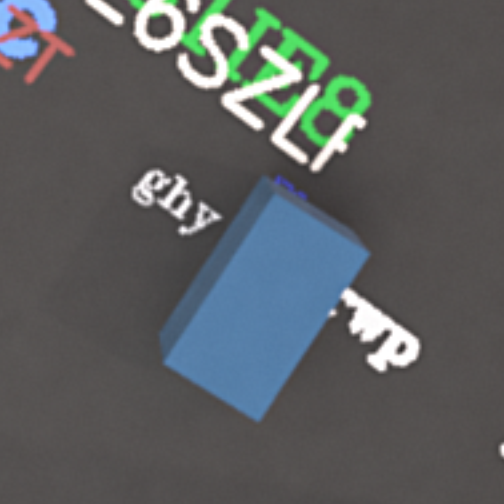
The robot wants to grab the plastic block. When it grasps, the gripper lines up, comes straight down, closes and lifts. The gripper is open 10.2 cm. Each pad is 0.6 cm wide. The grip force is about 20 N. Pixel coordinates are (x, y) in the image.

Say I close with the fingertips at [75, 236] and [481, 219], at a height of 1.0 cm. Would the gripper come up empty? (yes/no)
yes
